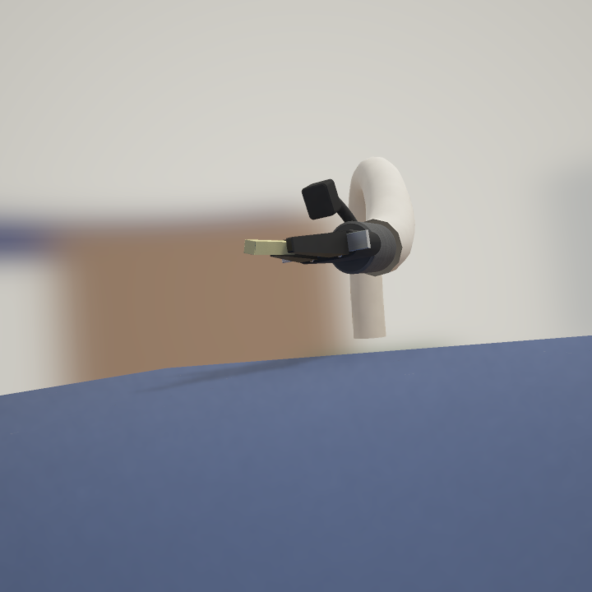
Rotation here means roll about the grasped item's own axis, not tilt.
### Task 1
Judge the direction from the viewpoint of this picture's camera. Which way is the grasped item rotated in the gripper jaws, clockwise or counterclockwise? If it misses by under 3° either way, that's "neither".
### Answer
clockwise
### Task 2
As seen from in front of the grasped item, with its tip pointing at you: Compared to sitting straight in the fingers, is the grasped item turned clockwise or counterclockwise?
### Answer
clockwise
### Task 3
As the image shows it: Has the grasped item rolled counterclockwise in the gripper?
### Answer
no
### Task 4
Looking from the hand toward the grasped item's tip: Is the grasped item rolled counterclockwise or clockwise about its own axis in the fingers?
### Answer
counterclockwise
